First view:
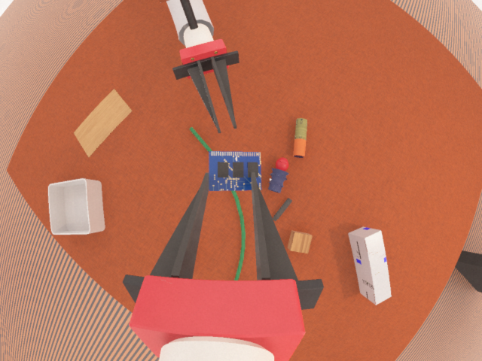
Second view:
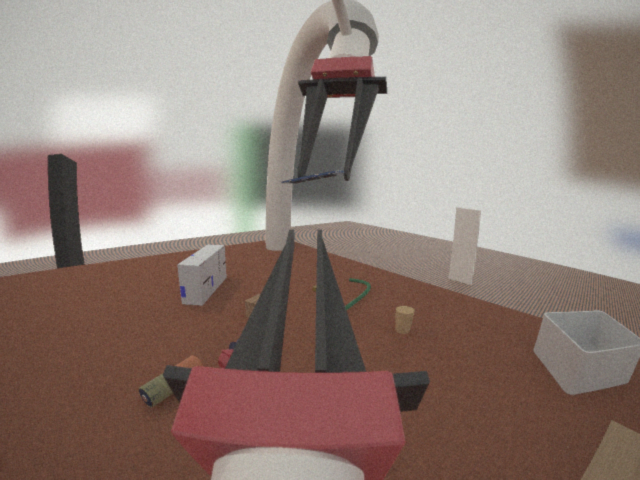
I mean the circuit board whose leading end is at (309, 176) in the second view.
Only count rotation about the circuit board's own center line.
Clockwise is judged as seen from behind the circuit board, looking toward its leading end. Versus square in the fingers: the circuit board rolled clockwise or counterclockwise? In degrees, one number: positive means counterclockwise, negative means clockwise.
-12

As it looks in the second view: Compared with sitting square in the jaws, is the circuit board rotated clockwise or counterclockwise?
counterclockwise

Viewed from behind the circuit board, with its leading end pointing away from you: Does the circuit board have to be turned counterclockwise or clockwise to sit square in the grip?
counterclockwise
